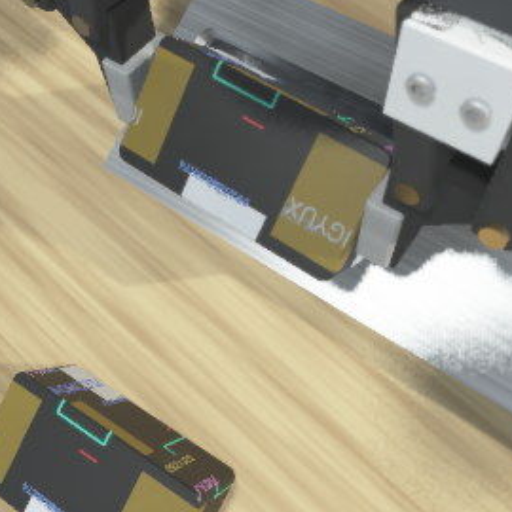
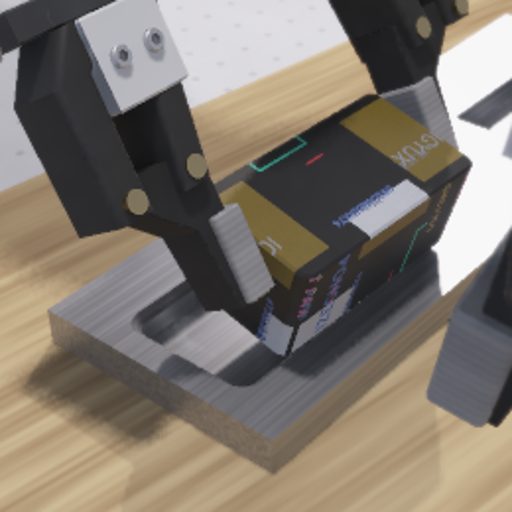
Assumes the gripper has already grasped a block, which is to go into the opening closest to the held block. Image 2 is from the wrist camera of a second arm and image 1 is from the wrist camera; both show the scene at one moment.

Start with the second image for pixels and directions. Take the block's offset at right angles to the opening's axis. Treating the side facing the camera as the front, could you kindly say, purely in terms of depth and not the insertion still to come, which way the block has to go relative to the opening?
Toward the front

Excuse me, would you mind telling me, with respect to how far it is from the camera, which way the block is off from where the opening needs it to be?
Too far from the camera

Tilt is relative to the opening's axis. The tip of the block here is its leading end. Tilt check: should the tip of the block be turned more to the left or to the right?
right

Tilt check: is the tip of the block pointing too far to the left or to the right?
left

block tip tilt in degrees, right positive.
-12

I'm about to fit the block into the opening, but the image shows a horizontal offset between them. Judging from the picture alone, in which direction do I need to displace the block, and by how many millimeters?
Left, 8.5 mm.

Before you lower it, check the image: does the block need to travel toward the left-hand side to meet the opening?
Yes

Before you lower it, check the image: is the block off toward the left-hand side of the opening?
No

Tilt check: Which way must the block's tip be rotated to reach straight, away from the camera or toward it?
The tip must be rotated 9° toward the camera.

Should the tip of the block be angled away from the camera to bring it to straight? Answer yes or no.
no
